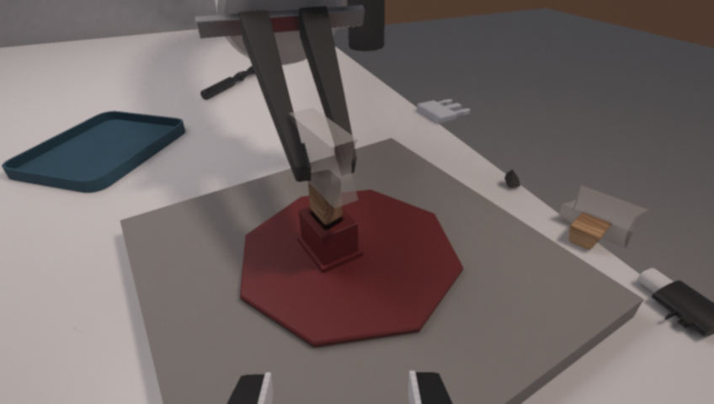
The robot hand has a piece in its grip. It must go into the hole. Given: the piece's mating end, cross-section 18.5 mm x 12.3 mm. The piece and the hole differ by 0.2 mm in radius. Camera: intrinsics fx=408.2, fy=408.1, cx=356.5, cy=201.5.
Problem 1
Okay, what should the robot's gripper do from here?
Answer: It's lined up and straight, so push it straight in.
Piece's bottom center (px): [327, 213]
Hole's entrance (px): [327, 216]
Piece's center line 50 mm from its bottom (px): [321, 128]
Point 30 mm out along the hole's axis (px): [324, 169]
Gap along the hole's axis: 2 mm
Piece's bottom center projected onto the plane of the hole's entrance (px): [327, 216]
